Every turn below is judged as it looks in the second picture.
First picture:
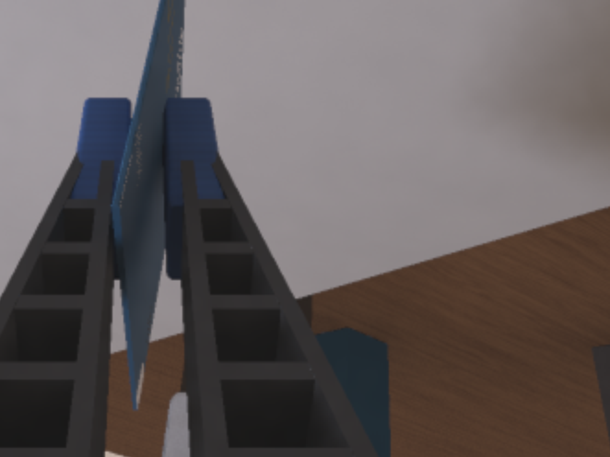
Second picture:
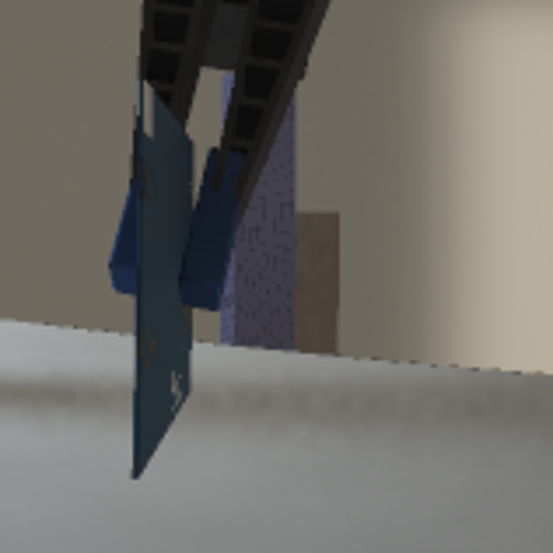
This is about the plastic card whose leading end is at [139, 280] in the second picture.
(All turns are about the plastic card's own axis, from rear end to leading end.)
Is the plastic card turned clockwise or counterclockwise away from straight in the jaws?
counterclockwise
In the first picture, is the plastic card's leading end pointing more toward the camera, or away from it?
away
